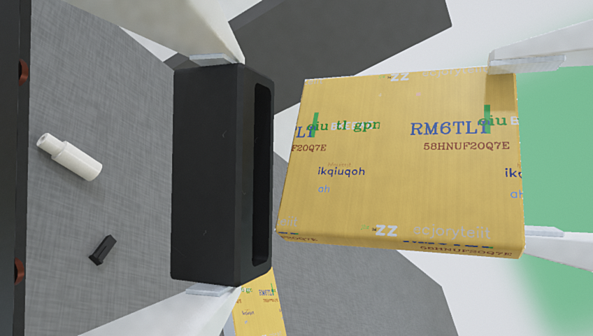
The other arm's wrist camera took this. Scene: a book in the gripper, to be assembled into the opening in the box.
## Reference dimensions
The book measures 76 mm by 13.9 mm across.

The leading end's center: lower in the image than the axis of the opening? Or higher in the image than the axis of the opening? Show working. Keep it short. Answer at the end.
Leading end at [295, 155], opening at [261, 174]
Gap along the axis ≈ 11.7 mm
Pushed straight in, it lands at [271, 156]
Its miss has a component of 18.6 px toward the top of the picture
Scale that way ≈ 2.22 px/mm
Offset = 18.6 / 2.22 = 8.4 mm
So: higher
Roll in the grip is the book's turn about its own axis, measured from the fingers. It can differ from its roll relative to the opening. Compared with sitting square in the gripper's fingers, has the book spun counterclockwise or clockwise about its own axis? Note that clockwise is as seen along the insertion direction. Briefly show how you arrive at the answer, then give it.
Across its leading end, its midline runs from [279, 236] to [308, 88]
Square in the fingers, that would run from [294, 239] to [296, 72]
So it's rolled about 25° clockwise
So: clockwise
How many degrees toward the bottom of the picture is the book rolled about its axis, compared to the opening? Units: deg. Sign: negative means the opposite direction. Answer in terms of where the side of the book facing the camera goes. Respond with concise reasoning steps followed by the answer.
Across its leading end, its midline runs from [279, 236] to [308, 88]
Matched to the opening, that would run from [294, 239] to [296, 72]
So it's rolled about 25° toward the top of the picture
So: -25
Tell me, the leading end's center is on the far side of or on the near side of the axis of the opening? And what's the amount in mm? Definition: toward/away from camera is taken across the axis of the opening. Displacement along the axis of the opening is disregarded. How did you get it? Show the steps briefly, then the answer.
Leading end at [295, 155], opening at [261, 174]
Gap along the axis ≈ 11.7 mm
Pushed straight in, it lands at [271, 156]
Its miss has a component of 9.8 px to the far side
Scale that way ≈ 0.98 px/mm
Offset = 9.8 / 0.98 = 10.0 mm
So: 10.0 mm to the far side
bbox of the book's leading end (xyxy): [274, 80, 312, 240]
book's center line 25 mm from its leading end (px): [349, 155]
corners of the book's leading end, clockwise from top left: [304, 80], [312, 95], [284, 240], [274, 231]
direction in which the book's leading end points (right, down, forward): [-0.93, -0.01, 0.37]
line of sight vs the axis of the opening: 63°
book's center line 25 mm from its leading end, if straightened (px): [349, 155]
